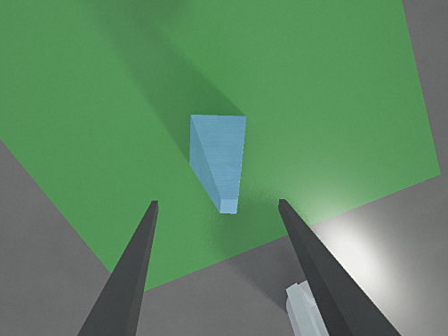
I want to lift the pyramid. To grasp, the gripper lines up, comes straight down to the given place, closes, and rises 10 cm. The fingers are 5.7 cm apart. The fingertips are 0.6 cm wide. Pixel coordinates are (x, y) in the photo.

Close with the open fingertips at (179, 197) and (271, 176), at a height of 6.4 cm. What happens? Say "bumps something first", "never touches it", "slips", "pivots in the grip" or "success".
success
